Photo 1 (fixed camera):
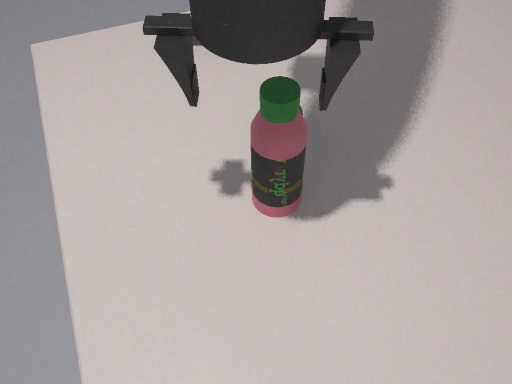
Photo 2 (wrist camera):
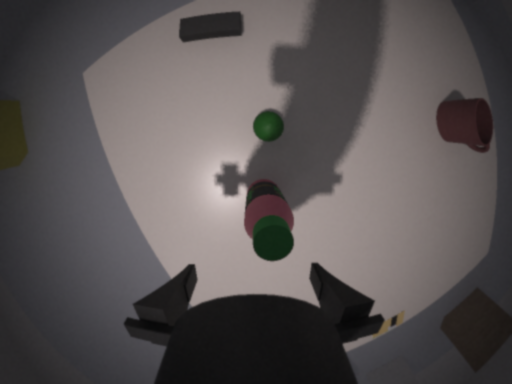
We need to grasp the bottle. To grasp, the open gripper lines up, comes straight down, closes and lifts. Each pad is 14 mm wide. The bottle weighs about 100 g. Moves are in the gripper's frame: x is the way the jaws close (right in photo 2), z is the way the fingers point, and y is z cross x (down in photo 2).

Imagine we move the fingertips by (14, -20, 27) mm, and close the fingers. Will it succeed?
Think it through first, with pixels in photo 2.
Open fingertips: (219, 230) and (321, 228)
Their height above the table: 103 mm
Way in: clear.
The fingers overlap it by 21 mm from their tips.
Width at the pads: 27 mm
Once gripped, the pads press on it head-on.
Weight: about 100 g
Center of mass: (266, 210), 1 mm horizontally from the middle of where it's gripped
The pads can hold that.
Answer: Yes

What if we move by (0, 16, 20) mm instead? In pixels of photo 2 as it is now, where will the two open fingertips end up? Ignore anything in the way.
(204, 273) and (301, 271)

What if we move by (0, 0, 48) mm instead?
(208, 240) and (296, 239)

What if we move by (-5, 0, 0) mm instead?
(189, 271) and (303, 271)

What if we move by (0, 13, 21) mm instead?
(204, 269) and (302, 268)

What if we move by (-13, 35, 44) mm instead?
(198, 273) and (281, 274)

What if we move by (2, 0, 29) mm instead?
(207, 251) and (304, 249)

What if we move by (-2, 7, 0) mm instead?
(195, 279) and (306, 278)

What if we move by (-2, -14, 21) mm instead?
(198, 240) and (303, 239)
